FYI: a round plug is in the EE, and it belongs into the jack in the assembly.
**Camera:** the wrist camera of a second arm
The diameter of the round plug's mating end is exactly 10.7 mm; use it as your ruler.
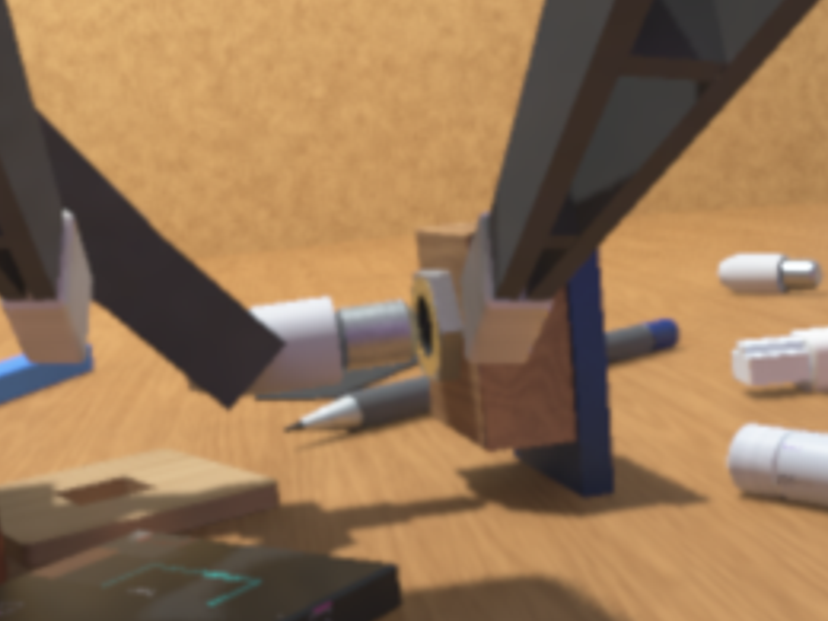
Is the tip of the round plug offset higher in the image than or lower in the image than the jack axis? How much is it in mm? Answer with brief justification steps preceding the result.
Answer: Tip at [414, 329], jack at [424, 326]
Gap along the axis ≈ 2.8 mm
Pushed straight in, it lands at [429, 327]
Its miss has a component of 2.0 px down in the image
Scale that way ≈ 5.78 px/mm
Offset = 2.0 / 5.78 = 0.3 mm
=> lower, 0.3 mm
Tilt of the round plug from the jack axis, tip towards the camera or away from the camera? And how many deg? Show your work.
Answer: If it were straight, the round plug would be seen about 76° from end-on
It's seen about 80° from end-on
Its tail end leans 80 - 76 = 4° away from the camera, so its tip points towards the camera
=> towards, 4°
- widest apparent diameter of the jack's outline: 65 px
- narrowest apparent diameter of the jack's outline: 16 px
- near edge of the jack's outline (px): [433, 325]
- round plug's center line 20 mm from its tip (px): [298, 345]
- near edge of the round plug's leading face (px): [418, 329]
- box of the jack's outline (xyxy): [416, 293, 434, 358]
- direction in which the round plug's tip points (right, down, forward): [0.99, -0.15, 0.05]
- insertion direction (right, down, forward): [0.98, -0.14, 0.12]
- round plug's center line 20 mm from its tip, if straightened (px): [299, 343]
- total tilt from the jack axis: 4°
